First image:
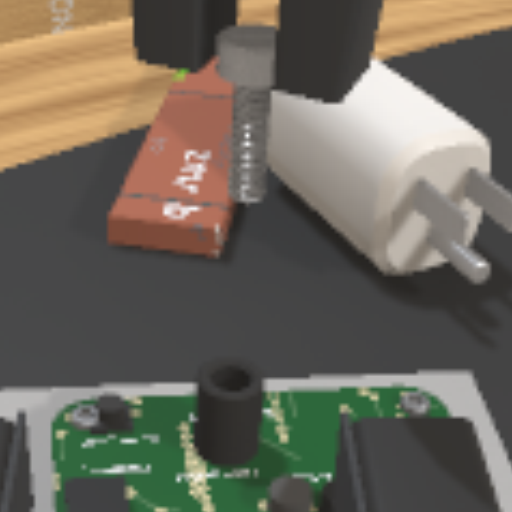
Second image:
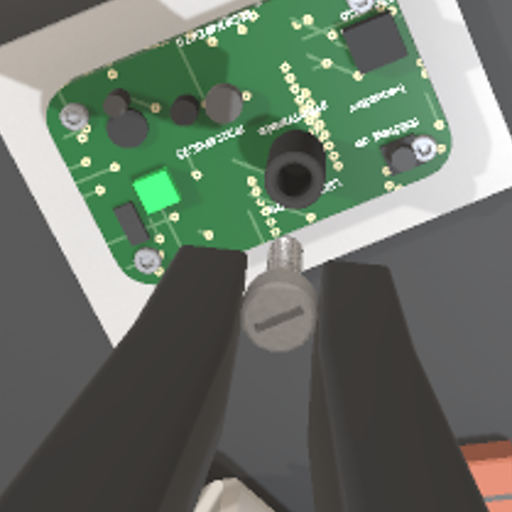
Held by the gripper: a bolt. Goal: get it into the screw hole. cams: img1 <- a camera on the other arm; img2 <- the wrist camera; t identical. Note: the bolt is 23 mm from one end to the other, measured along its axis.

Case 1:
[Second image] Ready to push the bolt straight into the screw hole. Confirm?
Yes. It's lined up and straight, so guide it straight in.
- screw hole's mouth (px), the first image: (231, 375)
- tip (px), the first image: (245, 194)
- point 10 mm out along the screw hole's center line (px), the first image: (235, 320)
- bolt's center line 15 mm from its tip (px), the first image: (252, 93)
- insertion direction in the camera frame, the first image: [-0.03, 0.76, 0.64]
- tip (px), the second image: (286, 251)
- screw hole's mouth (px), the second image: (294, 181)
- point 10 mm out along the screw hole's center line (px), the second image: (292, 201)
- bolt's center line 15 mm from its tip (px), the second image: (281, 293)
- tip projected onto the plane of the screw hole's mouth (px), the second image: (294, 183)
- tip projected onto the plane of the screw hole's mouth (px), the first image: (232, 374)

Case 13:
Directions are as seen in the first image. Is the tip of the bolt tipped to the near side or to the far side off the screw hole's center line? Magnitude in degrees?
0°
